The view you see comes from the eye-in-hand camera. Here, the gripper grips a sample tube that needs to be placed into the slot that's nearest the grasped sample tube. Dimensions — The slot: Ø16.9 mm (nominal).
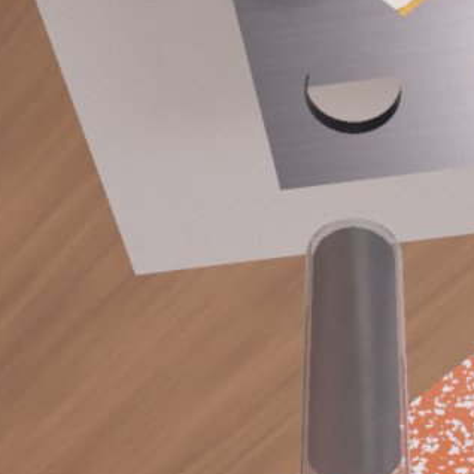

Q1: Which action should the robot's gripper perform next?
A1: It's lined up and straight, so push it straight in.

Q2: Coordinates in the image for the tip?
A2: (354, 252)

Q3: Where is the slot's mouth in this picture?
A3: (352, 92)

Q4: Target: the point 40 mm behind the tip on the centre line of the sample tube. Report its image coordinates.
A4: (354, 443)

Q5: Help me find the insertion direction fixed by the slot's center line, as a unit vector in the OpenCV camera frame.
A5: [-0.04, -0.73, 0.69]

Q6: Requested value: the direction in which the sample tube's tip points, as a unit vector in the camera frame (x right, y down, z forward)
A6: [-0.04, -0.73, 0.68]

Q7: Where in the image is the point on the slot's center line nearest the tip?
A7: (351, 252)

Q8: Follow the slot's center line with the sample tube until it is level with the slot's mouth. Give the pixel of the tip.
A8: (355, 92)

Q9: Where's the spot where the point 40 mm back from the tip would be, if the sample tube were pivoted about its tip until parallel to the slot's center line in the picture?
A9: (352, 442)
